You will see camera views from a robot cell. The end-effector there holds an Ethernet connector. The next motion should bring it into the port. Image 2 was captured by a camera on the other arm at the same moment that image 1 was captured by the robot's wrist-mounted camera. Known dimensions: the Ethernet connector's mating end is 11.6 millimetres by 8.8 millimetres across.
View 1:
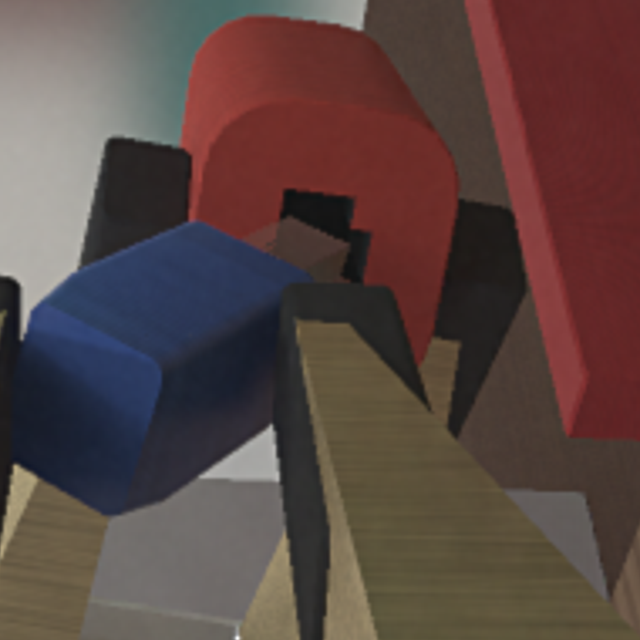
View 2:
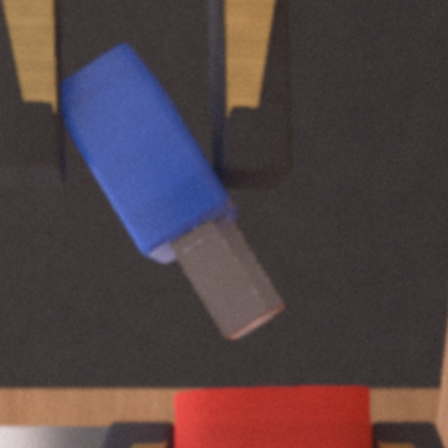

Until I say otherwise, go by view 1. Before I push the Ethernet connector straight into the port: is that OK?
Not yet. Swing the Ethernet connector's tail end 28 deg right and 12 deg to the far side, pivoting on its tip. Twist it 9 deg counterclockwise, as seen from its tail end. Move the Ethernet connector 2 mm right. Then slide it straight in.
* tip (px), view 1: (302, 284)
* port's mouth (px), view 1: (310, 250)
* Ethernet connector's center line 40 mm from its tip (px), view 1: (79, 409)
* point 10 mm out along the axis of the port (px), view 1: (319, 283)
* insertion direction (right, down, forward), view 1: [0.01, -0.32, 0.95]
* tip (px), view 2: (250, 327)
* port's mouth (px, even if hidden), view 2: (263, 394)
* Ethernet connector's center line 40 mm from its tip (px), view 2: (101, 82)
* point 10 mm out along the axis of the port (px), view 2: (261, 323)
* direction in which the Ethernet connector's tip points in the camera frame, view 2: [0.52, 0.85, 0.02]
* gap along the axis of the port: 9 mm
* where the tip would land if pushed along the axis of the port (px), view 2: (252, 394)
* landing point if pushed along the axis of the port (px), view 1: (294, 253)
